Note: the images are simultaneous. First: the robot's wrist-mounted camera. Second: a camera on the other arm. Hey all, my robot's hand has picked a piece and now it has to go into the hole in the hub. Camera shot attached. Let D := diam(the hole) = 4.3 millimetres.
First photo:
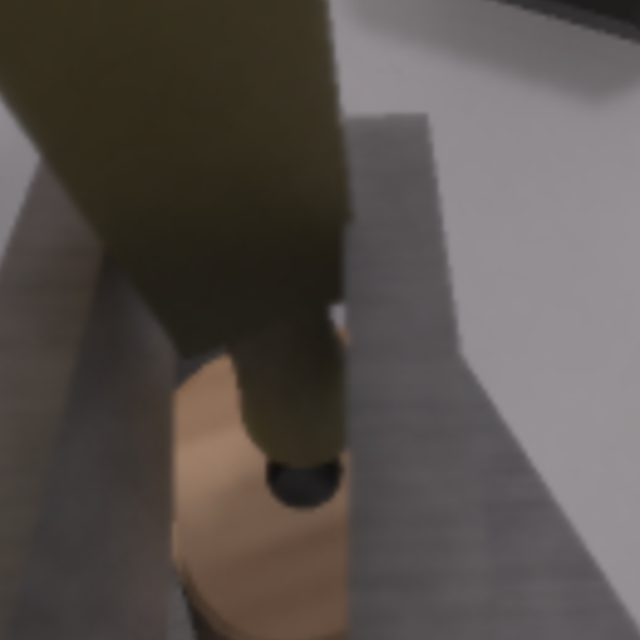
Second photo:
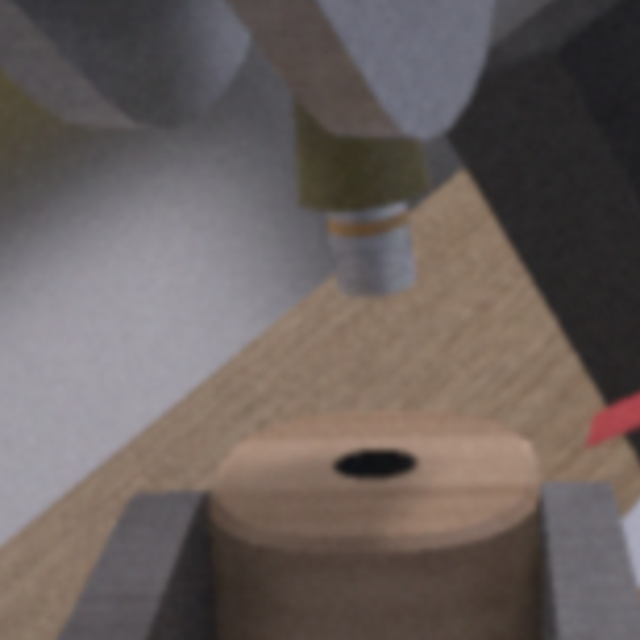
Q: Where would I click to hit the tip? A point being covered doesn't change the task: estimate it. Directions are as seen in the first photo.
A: (314, 428)

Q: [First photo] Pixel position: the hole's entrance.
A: (304, 470)

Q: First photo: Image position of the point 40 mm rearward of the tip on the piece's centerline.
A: (195, 104)

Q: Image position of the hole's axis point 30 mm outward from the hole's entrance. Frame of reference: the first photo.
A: (275, 230)

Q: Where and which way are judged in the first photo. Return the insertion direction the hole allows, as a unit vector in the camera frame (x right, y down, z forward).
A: [0.00, 0.59, 0.81]

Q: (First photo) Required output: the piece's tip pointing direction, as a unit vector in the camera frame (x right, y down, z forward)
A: [0.07, 0.52, 0.85]

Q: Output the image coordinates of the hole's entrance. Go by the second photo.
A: (375, 463)

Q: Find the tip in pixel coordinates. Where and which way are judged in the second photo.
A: (377, 284)

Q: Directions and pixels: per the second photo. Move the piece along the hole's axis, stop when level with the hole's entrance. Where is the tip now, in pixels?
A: (384, 475)

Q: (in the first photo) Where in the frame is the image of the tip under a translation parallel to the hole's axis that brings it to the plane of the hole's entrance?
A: (321, 493)

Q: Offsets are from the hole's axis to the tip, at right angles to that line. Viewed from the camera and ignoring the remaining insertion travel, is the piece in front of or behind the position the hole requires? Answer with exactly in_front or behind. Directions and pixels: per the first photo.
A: in_front

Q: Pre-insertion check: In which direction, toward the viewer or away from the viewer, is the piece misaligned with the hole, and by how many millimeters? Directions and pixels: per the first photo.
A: Toward the viewer, 1.4 mm

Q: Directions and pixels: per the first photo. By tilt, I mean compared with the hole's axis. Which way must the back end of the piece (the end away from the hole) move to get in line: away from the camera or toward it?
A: Away from the camera

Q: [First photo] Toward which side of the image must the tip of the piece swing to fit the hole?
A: Left

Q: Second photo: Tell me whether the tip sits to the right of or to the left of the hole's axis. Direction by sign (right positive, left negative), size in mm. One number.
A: 0.4
